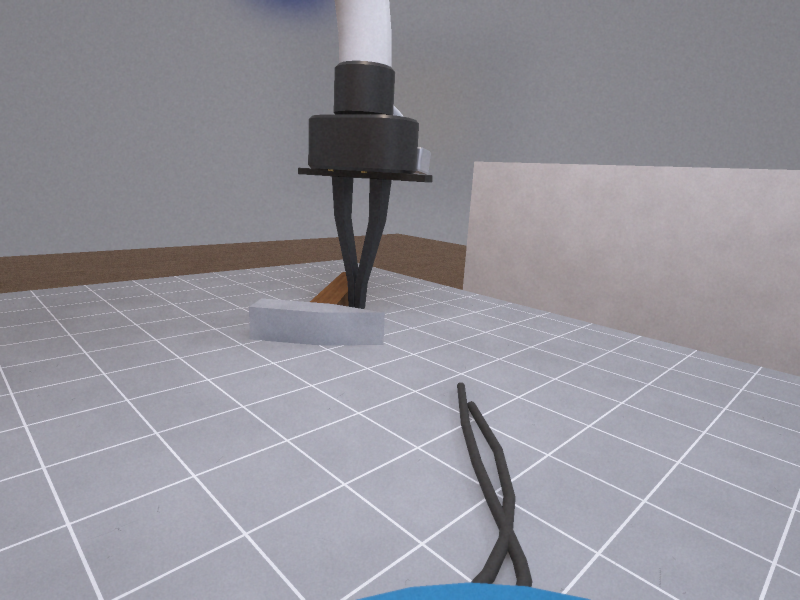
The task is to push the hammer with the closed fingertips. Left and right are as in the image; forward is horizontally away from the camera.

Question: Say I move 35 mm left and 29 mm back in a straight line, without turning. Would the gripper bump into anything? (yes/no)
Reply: yes
